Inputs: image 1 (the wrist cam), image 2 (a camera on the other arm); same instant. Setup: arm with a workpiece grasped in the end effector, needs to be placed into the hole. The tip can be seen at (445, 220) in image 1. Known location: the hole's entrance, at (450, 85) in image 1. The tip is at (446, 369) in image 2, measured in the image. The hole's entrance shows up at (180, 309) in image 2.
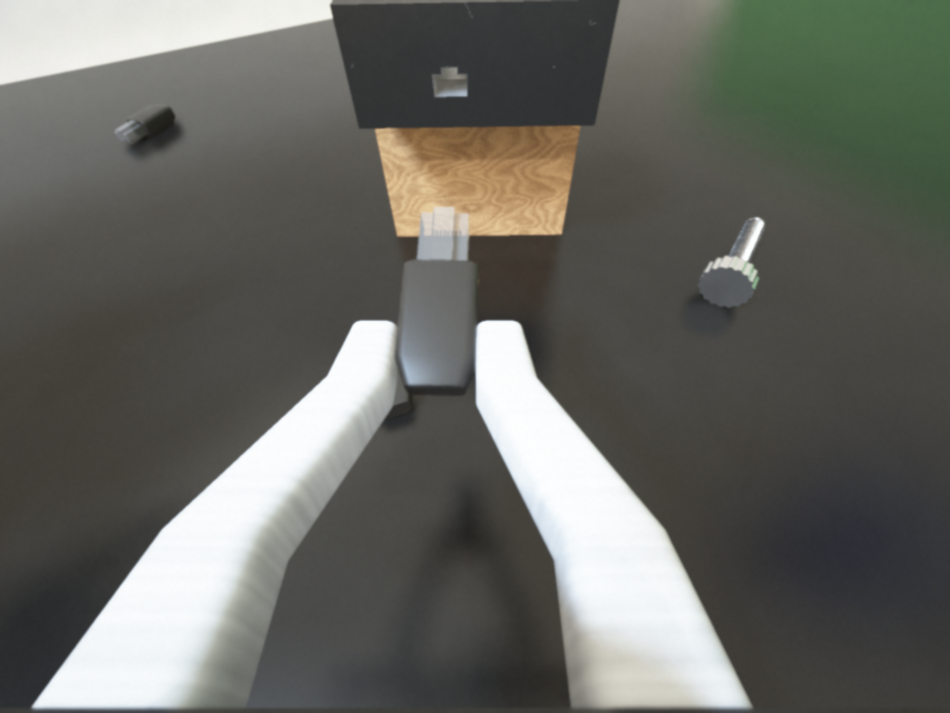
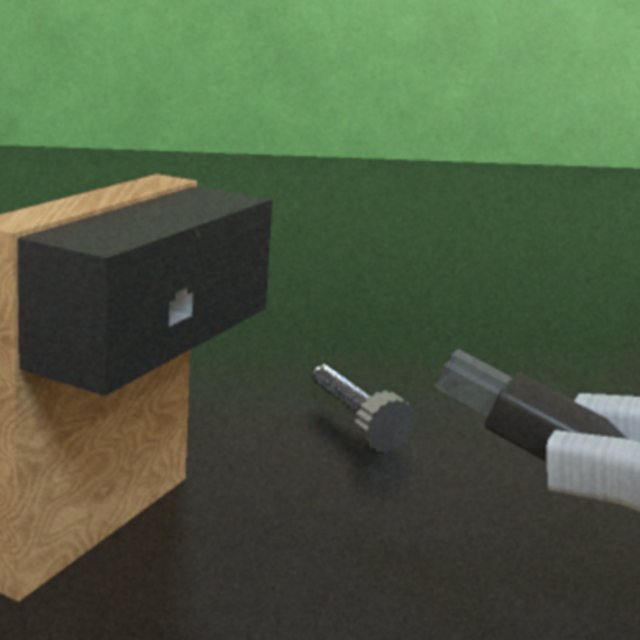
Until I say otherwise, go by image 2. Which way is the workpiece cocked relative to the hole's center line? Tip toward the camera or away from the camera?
toward
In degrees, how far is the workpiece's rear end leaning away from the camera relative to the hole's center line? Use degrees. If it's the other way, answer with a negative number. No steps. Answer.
5
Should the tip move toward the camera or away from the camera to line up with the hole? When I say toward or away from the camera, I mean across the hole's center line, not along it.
toward
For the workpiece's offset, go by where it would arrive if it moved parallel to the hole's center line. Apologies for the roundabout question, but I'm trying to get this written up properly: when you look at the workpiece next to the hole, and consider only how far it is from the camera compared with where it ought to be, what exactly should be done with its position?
Move it closer to the camera
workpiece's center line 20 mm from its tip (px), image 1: (441, 291)
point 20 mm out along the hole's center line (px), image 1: (447, 111)
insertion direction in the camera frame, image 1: [0.00, -0.80, 0.60]
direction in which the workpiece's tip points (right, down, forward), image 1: [0.02, -0.93, 0.35]
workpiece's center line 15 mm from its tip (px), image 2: (500, 398)
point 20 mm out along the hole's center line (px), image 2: (239, 323)
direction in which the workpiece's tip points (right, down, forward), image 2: [-0.77, -0.44, 0.45]
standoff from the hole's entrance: 80.0 mm
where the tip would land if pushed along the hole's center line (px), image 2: (184, 305)
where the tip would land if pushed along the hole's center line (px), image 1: (456, 84)
